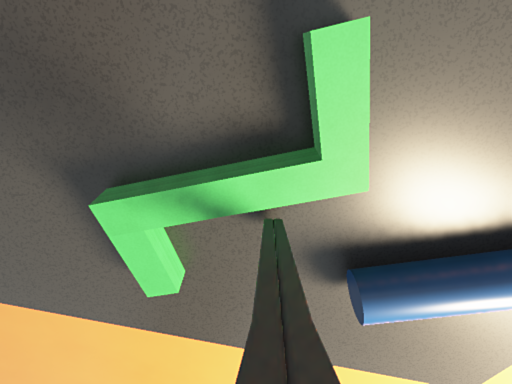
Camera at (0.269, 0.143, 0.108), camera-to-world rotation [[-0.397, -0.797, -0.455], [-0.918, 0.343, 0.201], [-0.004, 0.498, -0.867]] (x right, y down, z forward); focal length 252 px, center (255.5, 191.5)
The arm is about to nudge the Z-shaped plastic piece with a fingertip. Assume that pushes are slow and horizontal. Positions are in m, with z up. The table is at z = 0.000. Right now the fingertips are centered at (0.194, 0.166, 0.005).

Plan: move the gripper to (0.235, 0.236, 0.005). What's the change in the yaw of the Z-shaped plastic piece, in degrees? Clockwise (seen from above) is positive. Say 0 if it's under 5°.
13
